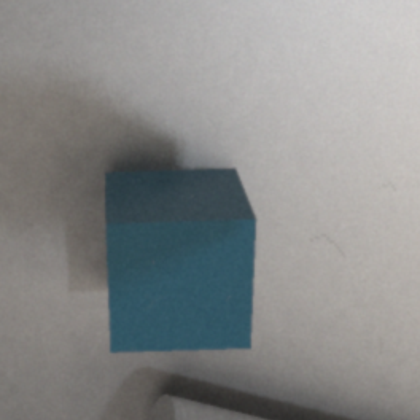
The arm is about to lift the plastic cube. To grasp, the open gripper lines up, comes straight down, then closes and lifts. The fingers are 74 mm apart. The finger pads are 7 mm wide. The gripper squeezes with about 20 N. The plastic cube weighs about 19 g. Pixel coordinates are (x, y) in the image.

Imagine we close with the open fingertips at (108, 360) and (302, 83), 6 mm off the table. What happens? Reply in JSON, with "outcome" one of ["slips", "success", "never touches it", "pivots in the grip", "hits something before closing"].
{"outcome": "success"}
